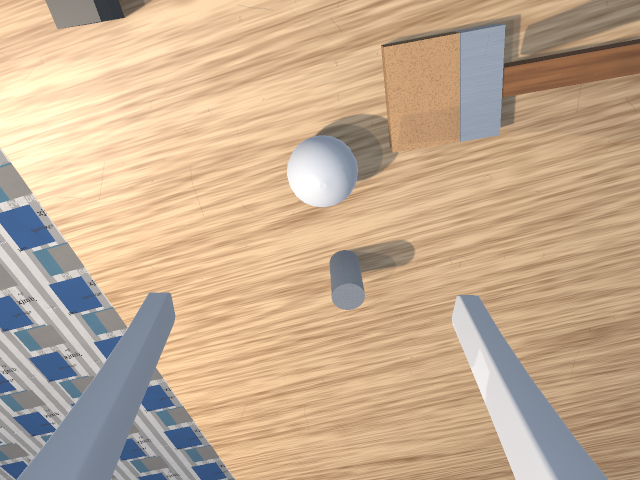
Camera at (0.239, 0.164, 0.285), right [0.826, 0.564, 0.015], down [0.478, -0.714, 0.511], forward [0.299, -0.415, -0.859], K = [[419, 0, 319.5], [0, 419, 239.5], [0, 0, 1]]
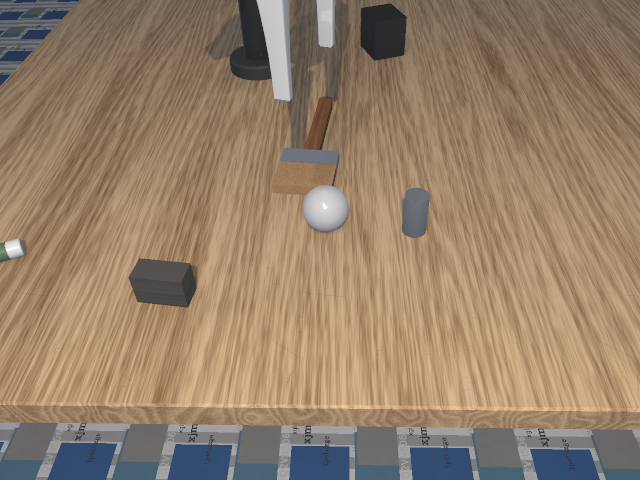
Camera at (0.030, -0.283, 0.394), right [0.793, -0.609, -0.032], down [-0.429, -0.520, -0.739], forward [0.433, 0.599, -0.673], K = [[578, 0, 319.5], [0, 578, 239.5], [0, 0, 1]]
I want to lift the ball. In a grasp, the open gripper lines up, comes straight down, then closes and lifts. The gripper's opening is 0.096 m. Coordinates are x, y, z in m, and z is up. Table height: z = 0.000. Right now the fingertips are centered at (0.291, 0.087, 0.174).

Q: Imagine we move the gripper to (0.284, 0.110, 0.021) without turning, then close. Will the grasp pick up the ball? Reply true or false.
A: false
